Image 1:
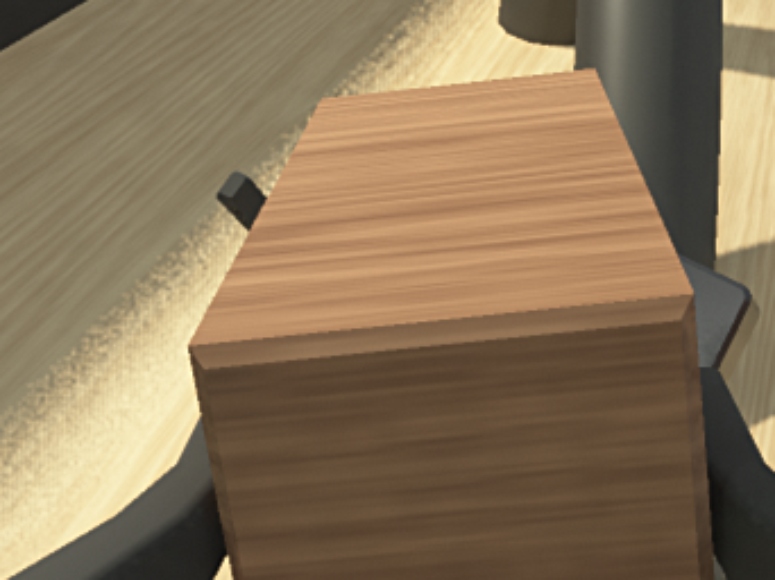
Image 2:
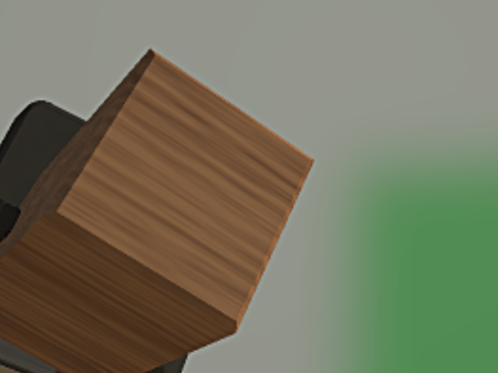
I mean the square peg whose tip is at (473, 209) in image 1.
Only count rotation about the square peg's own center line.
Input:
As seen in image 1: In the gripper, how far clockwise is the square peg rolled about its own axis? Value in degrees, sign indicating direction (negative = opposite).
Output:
-7
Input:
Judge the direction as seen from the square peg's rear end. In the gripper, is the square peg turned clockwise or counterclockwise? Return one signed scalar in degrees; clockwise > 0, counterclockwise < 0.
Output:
-7
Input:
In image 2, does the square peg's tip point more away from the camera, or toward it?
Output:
Toward
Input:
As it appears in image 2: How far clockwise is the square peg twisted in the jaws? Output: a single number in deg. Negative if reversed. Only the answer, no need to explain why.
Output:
+7
